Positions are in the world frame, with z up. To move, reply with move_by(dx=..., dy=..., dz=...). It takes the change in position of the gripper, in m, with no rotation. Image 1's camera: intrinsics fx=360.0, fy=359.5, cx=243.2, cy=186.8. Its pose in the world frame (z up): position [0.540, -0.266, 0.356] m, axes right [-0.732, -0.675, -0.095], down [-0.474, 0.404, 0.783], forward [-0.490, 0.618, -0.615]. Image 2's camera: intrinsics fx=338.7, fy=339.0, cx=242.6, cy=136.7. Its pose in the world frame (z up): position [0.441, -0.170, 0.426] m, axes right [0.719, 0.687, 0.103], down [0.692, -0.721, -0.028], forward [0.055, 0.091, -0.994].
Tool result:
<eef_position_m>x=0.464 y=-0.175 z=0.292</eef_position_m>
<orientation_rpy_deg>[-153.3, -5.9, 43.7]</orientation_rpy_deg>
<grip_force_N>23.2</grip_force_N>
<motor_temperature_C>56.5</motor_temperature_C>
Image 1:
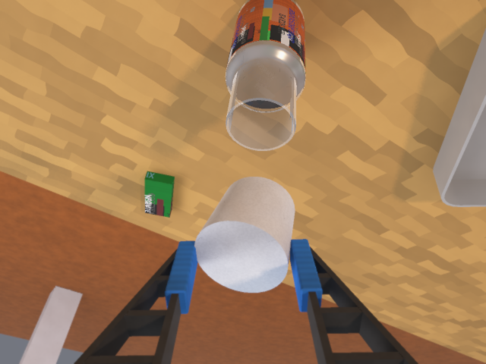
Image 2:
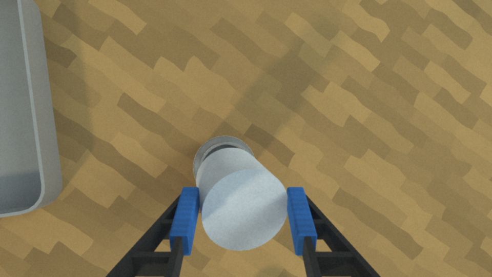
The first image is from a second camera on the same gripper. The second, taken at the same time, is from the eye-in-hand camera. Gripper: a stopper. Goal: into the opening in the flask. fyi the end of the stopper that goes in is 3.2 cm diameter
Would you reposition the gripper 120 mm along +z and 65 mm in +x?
move_by(dx=0.065, dy=0.000, dz=0.120)
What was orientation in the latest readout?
[-153.3, -5.9, 43.7]
